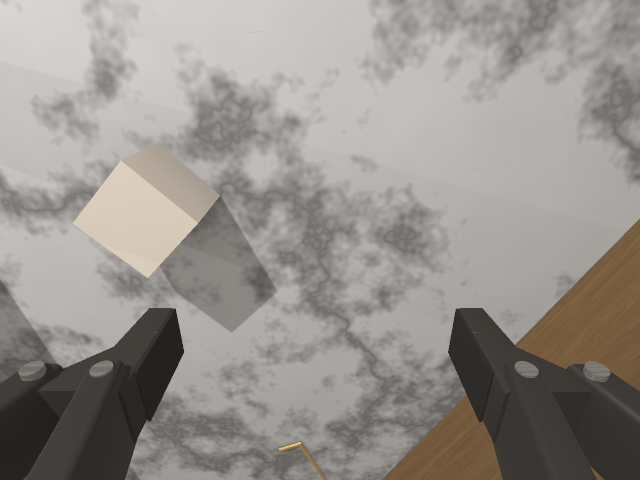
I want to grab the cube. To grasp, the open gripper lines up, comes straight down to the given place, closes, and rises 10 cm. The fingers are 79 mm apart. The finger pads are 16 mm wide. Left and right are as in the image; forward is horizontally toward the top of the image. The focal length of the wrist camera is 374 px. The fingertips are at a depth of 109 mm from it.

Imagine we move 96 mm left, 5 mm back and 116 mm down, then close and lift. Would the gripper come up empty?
No

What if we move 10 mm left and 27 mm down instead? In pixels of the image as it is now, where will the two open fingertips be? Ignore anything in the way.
(177, 283) and (399, 283)

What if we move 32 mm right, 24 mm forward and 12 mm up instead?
(280, 280) and (619, 280)
